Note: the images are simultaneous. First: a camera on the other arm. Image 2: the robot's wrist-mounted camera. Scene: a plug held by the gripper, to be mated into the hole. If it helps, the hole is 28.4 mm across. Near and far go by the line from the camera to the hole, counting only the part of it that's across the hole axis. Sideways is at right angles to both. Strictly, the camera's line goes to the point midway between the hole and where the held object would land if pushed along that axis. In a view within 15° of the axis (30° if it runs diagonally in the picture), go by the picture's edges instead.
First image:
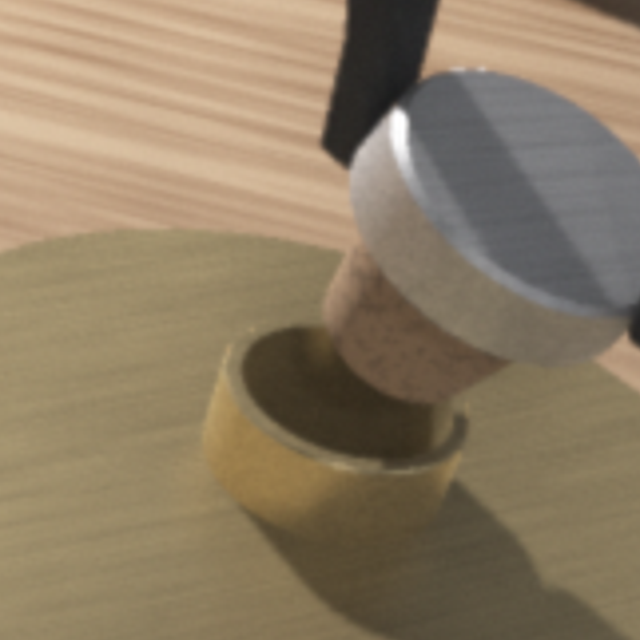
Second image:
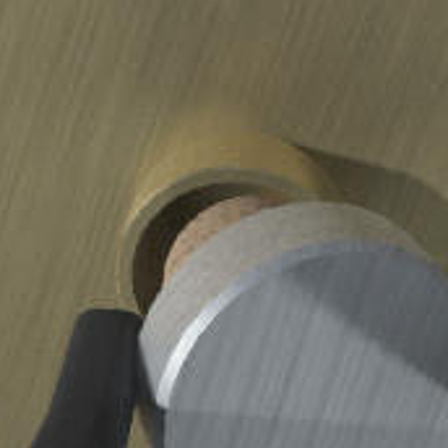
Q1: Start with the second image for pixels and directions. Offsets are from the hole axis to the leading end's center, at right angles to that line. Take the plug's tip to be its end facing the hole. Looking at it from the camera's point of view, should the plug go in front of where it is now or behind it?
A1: behind

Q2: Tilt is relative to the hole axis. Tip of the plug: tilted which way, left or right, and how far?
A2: 20° to the left

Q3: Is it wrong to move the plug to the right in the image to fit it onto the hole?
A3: Yes
